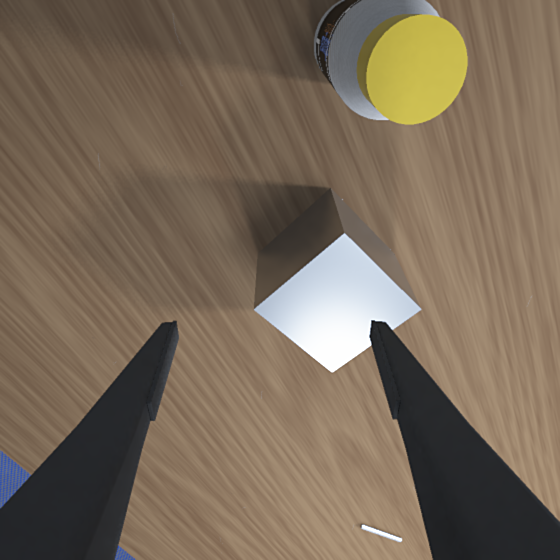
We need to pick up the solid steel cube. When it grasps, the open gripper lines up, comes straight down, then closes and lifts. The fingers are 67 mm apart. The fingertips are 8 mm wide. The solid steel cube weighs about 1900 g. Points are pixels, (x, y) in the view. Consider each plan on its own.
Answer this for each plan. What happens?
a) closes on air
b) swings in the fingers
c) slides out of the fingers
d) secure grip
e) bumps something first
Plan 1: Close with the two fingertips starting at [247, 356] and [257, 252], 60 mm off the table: c
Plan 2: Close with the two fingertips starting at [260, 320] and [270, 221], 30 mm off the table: c
